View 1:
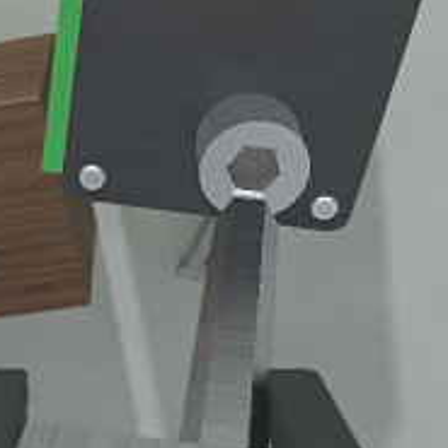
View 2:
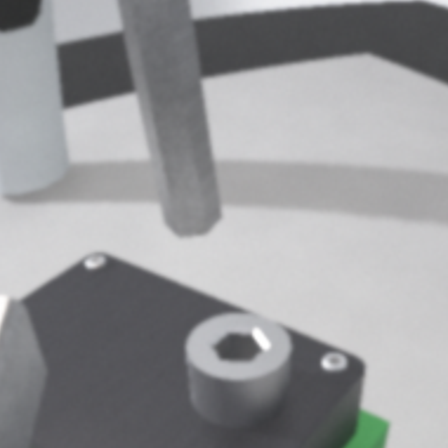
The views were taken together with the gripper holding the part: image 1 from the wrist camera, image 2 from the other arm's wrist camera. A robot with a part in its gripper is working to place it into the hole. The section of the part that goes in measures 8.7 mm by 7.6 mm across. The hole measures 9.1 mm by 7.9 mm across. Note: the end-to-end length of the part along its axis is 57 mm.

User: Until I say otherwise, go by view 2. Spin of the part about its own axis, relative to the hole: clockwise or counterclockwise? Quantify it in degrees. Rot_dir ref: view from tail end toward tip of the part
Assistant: 7° counterclockwise
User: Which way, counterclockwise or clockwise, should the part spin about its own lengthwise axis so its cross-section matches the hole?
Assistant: clockwise
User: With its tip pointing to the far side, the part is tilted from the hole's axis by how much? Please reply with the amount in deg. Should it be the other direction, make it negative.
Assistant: 7
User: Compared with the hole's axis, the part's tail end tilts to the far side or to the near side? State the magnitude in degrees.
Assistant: 7° to the near side
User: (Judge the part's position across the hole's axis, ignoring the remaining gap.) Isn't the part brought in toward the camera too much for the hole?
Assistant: Yes
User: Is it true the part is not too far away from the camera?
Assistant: Yes
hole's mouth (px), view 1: (254, 171)
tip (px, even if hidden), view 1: (247, 220)
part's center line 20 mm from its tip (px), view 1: (238, 299)
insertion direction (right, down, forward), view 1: [0.05, -0.55, 0.83]
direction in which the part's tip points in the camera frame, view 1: [0.20, -0.53, 0.83]
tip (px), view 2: (193, 223)
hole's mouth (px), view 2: (238, 344)
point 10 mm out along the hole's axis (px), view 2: (237, 296)
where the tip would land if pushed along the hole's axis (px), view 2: (202, 349)
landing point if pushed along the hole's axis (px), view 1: (232, 144)
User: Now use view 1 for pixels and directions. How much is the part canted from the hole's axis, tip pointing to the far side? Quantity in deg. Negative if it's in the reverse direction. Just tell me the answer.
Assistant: 3
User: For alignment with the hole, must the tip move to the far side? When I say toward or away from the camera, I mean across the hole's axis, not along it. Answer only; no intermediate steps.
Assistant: yes
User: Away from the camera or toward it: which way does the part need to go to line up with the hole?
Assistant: away
